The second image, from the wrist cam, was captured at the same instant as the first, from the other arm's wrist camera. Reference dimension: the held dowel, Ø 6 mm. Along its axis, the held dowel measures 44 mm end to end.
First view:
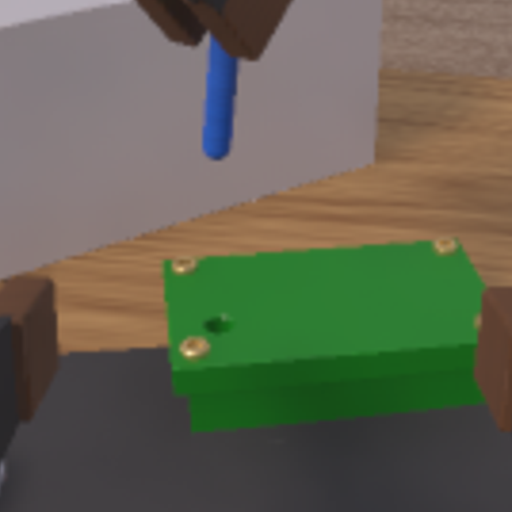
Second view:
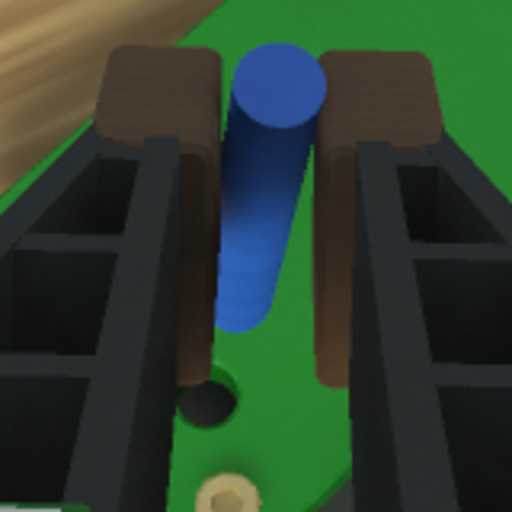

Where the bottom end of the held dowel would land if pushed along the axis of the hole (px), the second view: (237, 423)
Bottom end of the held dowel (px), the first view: (215, 158)
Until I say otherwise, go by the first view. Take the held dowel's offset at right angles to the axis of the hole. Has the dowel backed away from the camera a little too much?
No
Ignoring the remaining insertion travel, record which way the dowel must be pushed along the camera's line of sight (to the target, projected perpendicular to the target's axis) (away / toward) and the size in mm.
Away, 4.3 mm
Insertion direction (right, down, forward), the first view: [0.01, 0.84, 0.54]
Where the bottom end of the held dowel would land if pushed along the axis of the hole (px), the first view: (221, 335)
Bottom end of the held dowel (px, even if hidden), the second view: (233, 307)
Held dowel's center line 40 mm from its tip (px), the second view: (274, 107)
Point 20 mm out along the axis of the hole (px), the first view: (216, 250)
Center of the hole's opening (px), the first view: (218, 324)
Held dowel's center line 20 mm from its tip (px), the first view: (223, 66)
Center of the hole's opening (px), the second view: (206, 394)
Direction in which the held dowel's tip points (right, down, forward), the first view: [-0.09, 0.84, 0.53]
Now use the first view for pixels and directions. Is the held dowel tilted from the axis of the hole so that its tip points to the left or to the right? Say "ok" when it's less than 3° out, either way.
Left
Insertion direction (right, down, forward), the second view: [0.01, 0.39, 0.92]
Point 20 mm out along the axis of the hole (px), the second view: (201, 345)
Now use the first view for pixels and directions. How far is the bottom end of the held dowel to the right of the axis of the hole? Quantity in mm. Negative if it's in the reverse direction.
0.5
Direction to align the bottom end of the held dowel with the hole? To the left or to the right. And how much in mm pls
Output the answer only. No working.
Left, 0.5 mm
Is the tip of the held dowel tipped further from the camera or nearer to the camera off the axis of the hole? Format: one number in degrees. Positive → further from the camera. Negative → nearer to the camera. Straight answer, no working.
0
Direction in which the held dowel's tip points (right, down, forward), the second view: [-0.06, 0.44, 0.90]
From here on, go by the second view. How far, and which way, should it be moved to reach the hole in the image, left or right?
3.1 mm left
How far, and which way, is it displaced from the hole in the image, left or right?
3.1 mm right
